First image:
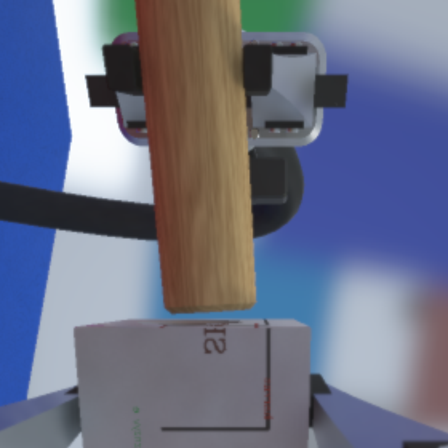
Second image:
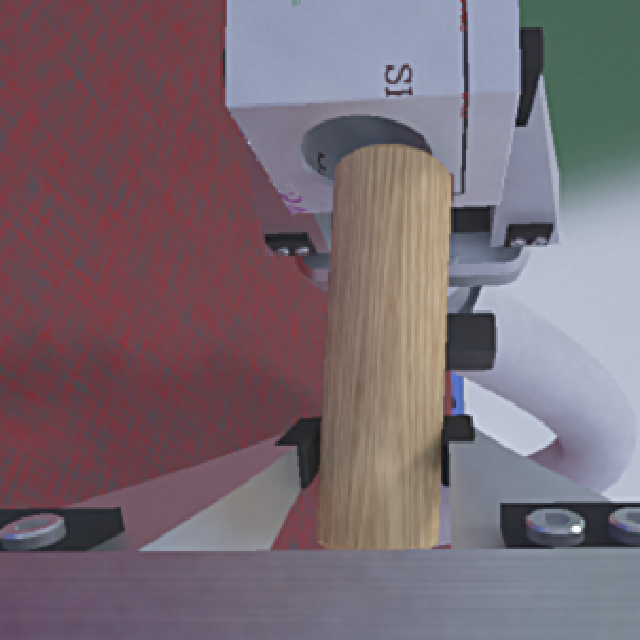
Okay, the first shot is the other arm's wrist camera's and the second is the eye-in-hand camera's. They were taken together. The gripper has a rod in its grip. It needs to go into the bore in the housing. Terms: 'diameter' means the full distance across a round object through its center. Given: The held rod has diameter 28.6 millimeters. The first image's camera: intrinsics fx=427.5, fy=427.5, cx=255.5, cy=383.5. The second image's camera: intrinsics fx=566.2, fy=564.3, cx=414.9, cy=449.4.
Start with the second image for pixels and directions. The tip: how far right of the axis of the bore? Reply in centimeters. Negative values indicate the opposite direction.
0.68

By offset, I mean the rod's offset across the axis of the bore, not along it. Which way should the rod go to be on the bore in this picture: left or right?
left

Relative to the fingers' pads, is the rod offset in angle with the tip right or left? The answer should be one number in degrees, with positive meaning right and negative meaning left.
3

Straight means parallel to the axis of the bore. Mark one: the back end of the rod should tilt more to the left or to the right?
right

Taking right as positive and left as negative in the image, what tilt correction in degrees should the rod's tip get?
-3°
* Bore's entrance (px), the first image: x=190, y=321
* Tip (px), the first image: x=211, y=311
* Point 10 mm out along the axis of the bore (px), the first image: x=189, y=289
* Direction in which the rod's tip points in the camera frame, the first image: [0.06, 0.98, 0.19]
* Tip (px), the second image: x=393, y=173
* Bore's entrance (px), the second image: x=365, y=158
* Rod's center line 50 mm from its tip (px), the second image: x=384, y=375
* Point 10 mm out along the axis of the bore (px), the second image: x=365, y=198
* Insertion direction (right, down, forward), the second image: [-0.01, -1.00, 0.05]
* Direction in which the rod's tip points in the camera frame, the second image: [0.04, -1.00, 0.05]
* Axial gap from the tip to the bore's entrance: 0.33 cm
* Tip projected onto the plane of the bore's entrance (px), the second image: x=393, y=160
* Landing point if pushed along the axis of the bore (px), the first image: x=211, y=322

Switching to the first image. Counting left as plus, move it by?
6.5 mm

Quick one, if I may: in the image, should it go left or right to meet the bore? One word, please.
left
